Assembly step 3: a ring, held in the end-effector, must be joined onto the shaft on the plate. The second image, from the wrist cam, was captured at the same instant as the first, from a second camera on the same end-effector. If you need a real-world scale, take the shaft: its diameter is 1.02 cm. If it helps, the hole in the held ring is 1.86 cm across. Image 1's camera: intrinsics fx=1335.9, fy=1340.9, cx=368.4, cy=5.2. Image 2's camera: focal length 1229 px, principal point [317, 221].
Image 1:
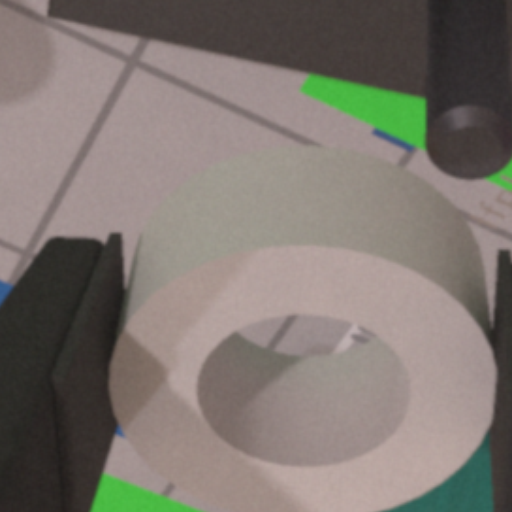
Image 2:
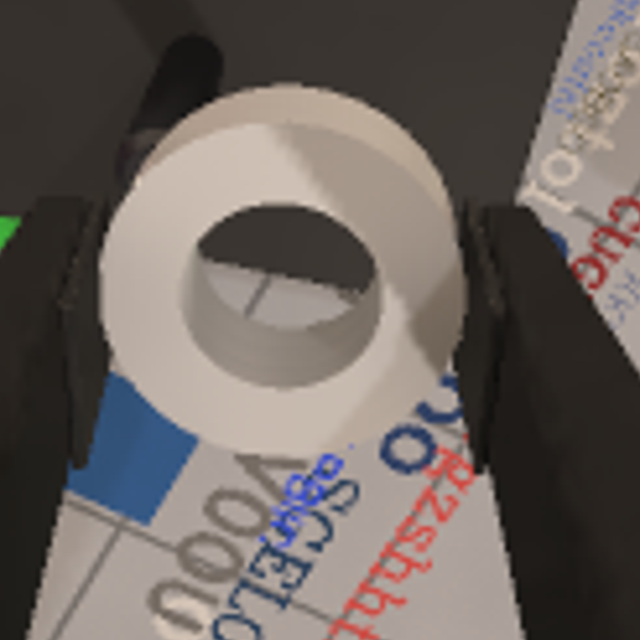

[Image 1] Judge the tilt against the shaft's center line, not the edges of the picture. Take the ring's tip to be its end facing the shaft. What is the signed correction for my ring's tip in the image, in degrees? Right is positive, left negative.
3.1°
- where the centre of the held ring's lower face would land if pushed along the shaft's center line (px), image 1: [325, 144]
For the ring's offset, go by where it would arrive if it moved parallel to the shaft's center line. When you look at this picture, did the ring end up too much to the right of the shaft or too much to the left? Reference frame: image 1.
left
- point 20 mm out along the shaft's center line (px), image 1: [475, 279]
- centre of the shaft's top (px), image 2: [155, 173]
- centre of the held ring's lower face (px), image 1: [308, 285]
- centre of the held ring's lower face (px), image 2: [289, 245]
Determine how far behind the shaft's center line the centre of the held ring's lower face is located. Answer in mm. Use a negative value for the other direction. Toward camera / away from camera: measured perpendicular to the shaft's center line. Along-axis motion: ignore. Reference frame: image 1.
-0.1
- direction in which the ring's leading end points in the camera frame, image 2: [0.04, -0.35, 0.94]
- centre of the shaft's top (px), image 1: [471, 152]
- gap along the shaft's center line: 22.0 mm
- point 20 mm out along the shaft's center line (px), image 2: [134, 233]
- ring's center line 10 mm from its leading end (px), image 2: [283, 283]
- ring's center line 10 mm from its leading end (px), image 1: [305, 364]
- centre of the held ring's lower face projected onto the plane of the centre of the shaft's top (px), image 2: [290, 178]
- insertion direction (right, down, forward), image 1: [0.05, -0.52, 0.85]
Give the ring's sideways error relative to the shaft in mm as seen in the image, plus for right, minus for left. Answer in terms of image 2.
+15.7 mm
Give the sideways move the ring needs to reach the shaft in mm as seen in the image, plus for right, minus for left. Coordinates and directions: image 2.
-15.7 mm
